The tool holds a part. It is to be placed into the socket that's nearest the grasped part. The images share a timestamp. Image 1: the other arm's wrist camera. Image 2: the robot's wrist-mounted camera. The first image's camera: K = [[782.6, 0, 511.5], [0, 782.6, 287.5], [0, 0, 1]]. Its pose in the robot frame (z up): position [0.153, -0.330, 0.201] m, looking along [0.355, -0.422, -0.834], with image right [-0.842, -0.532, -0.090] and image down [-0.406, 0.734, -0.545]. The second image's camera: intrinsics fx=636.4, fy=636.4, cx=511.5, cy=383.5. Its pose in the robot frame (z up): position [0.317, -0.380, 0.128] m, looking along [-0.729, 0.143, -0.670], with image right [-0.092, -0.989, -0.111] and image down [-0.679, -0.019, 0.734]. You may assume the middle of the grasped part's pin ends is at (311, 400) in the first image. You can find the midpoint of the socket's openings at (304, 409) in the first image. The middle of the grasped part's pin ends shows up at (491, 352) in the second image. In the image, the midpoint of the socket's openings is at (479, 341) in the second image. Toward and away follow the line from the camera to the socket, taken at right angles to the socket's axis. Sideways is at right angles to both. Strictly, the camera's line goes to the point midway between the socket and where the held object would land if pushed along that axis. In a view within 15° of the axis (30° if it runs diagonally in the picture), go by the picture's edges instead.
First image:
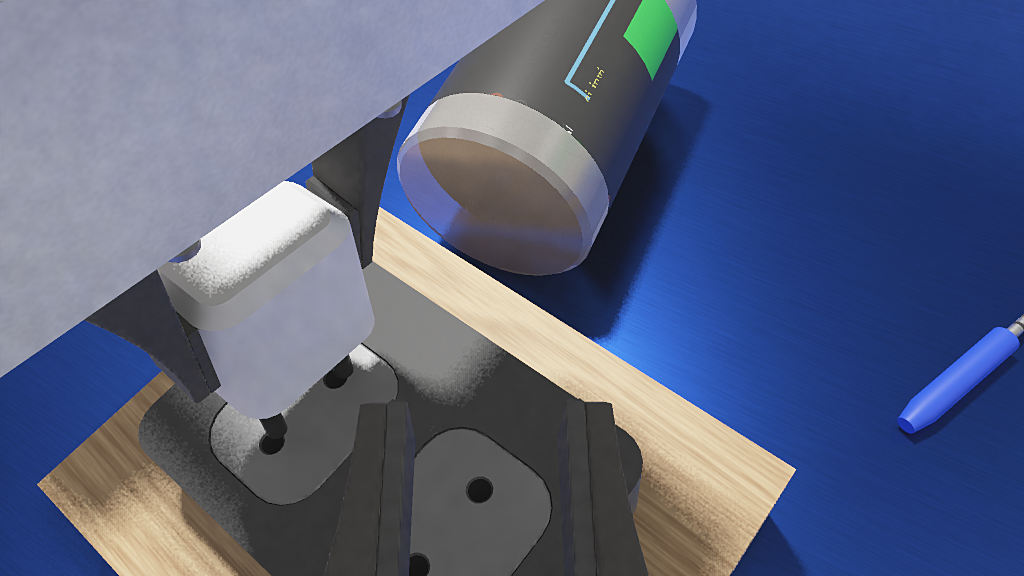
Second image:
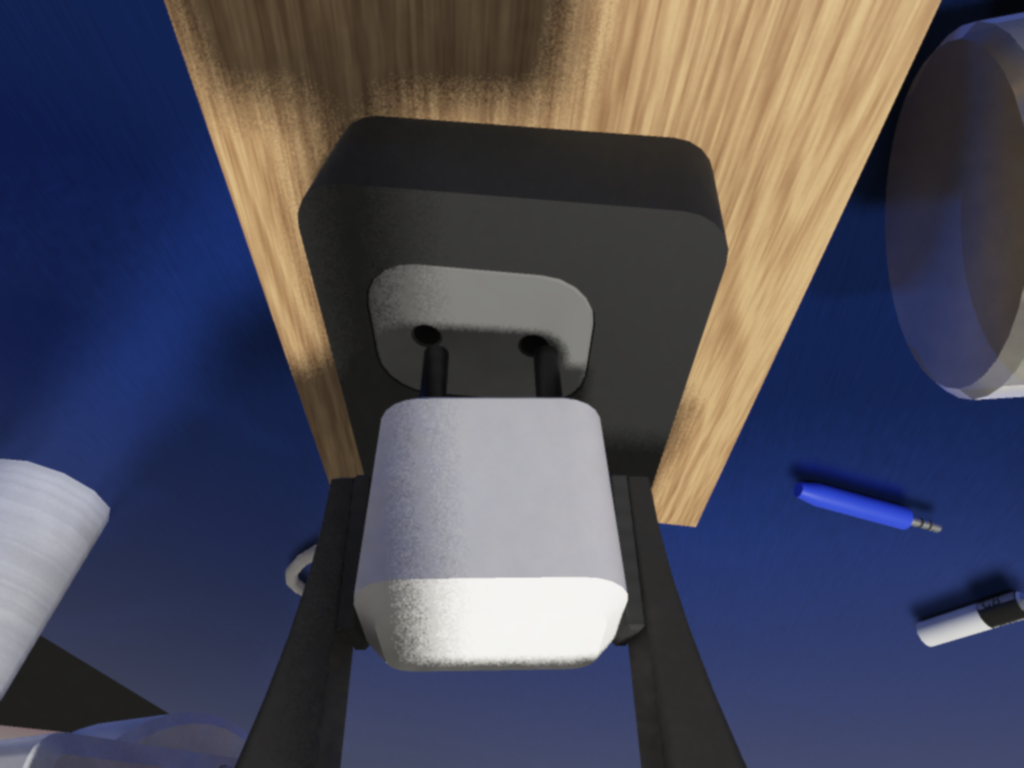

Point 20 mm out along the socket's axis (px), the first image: (272, 367)
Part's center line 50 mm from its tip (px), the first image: (246, 241)
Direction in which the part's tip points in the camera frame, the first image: [0.02, 0.64, 0.77]
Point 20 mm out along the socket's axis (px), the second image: (461, 430)
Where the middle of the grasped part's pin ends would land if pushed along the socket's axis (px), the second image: (492, 345)
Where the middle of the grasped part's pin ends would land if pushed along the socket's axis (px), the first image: (314, 403)

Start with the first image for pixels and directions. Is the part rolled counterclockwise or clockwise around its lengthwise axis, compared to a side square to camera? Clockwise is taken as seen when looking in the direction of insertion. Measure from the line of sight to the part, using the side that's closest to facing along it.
Counterclockwise

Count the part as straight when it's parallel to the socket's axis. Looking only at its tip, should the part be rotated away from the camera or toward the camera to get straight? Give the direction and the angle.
Away from the camera, 3°

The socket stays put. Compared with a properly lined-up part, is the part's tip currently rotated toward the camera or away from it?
The tip is rotated 3° toward the camera.

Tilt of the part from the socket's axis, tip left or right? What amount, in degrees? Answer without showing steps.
Left, 7 degrees

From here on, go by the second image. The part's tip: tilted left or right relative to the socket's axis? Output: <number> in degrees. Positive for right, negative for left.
-7

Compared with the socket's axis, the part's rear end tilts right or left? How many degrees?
Right, 7 degrees
